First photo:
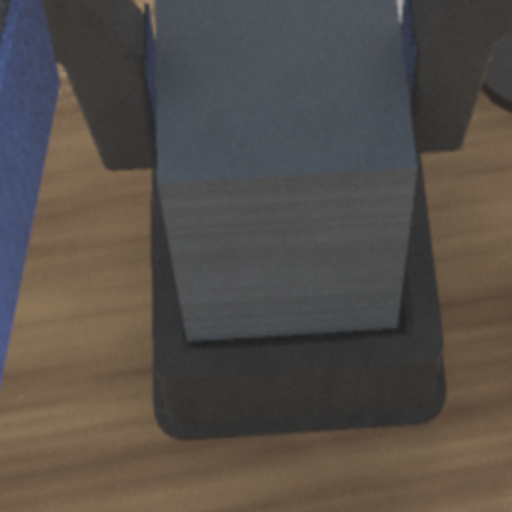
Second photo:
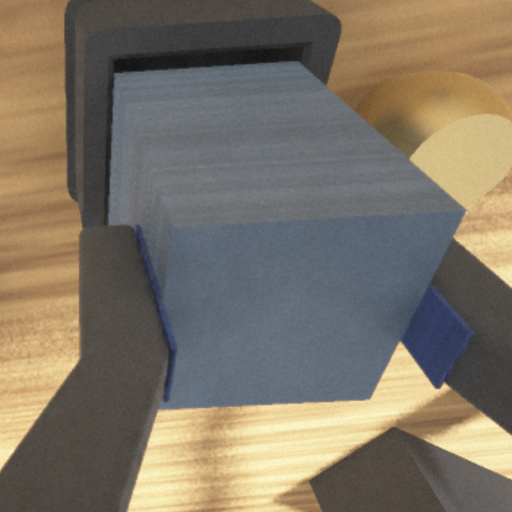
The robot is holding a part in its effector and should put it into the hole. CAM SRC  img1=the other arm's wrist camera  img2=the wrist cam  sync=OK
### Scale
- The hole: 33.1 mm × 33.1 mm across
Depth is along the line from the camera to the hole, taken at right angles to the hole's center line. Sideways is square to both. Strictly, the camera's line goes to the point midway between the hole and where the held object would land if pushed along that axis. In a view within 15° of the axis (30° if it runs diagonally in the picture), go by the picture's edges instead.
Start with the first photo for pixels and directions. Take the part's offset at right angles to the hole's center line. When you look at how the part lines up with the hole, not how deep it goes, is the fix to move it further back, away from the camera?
Yes
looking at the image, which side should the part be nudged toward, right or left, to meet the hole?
right
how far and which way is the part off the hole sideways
1 mm left
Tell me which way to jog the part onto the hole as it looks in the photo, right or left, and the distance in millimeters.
Right, 1 millimeter
